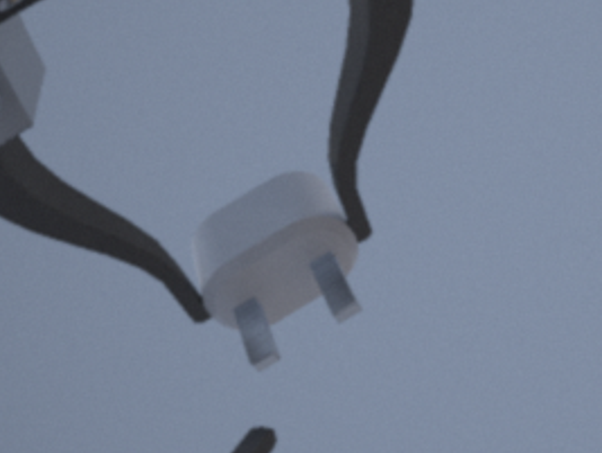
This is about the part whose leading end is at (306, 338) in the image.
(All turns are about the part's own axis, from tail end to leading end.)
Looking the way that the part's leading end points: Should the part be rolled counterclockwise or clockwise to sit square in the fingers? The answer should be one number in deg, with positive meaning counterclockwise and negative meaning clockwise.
6.0
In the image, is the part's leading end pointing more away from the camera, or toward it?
toward
